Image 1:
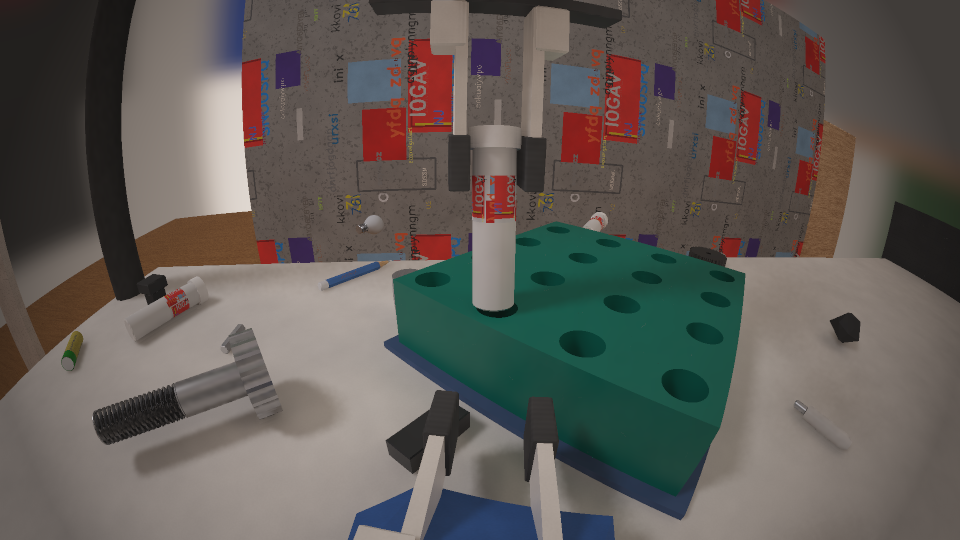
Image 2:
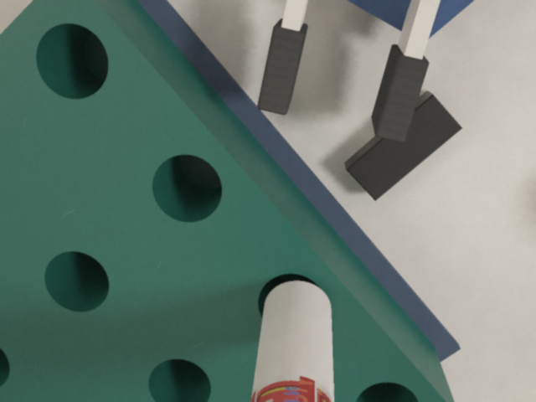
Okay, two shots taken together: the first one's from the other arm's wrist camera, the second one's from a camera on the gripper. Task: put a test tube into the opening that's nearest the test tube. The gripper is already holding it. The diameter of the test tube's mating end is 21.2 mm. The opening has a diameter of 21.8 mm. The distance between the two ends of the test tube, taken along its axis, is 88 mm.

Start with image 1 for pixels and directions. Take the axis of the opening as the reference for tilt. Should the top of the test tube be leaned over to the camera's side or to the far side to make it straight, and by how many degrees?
To the camera's side, 8 degrees.
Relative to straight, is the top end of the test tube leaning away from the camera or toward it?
It leans 8 degrees away from the camera.
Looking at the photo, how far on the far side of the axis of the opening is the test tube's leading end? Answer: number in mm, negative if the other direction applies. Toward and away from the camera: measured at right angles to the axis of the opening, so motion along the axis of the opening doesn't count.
0
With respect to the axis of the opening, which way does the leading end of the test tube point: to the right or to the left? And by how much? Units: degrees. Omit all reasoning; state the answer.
2 degrees right
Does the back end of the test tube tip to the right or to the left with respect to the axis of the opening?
left
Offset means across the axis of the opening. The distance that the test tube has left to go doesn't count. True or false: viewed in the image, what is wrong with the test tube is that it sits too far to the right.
False
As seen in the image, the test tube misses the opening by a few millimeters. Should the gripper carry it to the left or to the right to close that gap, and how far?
To the right, 2 mm
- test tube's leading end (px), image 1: (493, 304)
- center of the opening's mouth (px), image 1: (497, 307)
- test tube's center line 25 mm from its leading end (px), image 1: (493, 257)
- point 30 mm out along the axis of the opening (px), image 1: (499, 252)
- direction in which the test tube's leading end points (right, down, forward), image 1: [0.00, 0.97, 0.26]
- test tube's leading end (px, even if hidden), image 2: (297, 307)
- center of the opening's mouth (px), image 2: (291, 304)
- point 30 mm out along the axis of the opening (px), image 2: (287, 354)
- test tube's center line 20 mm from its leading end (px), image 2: (295, 347)
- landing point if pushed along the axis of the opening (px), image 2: (297, 305)
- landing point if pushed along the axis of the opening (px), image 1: (493, 307)
